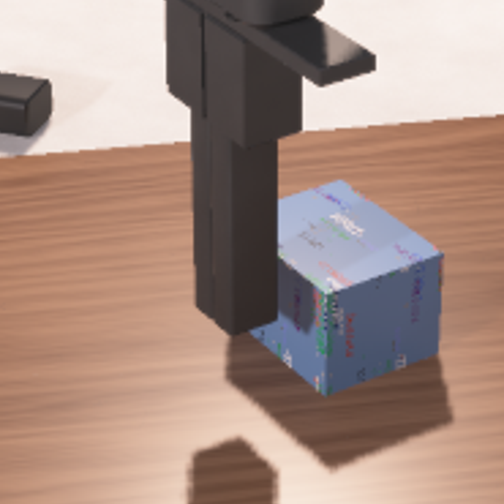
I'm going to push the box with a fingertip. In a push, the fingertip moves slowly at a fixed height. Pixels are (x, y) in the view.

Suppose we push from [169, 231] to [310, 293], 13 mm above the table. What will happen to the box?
It slides along with almost no turn.
